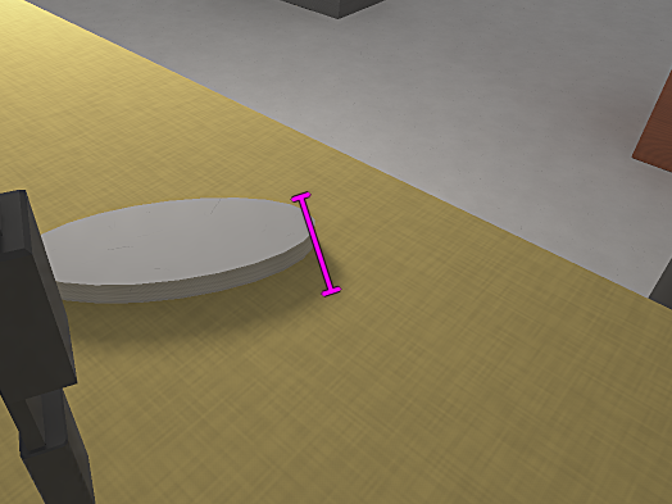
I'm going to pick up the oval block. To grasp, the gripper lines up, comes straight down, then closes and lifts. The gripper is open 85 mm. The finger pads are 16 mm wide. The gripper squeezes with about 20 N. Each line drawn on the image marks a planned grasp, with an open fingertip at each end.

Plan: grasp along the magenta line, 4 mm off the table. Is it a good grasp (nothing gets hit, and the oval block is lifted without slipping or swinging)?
No.
